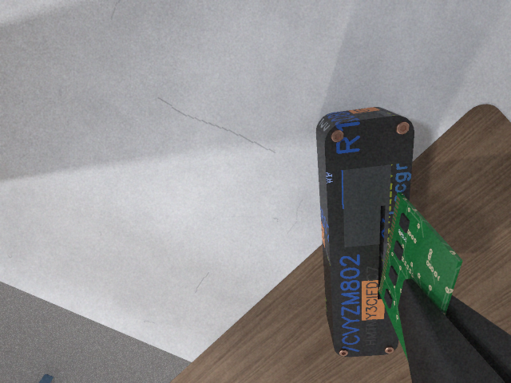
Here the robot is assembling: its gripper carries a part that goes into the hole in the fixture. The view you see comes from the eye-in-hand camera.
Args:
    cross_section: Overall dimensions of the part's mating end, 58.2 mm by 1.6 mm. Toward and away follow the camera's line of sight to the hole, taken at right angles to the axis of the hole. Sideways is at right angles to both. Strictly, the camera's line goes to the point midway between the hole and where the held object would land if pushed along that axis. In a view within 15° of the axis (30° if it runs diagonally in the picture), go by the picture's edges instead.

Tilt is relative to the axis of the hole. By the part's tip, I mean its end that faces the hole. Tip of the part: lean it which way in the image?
Left
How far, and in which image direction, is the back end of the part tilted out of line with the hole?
2° to the left
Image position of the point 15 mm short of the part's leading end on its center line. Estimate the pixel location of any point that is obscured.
[400, 265]
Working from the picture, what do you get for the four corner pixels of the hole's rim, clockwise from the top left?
[380, 206], [385, 206], [381, 298], [377, 298]
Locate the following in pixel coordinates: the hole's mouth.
[381, 256]
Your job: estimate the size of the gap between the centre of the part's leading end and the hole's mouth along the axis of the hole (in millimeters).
3.8
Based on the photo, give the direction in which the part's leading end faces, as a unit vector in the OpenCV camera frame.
[0.08, -0.41, 0.91]
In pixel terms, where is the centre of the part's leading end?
[388, 245]
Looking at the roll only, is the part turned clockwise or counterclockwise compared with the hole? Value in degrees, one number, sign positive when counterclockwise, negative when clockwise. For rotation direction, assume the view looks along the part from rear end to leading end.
-7
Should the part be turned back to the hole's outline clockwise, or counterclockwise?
counterclockwise
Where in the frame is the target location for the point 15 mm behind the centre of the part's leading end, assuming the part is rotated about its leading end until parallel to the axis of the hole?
[401, 265]
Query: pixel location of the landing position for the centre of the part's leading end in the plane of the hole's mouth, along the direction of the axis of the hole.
[386, 241]
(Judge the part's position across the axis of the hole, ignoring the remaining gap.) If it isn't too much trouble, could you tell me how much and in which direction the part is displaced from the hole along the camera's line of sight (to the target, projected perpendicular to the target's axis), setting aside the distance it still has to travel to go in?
6.8 mm toward the camera
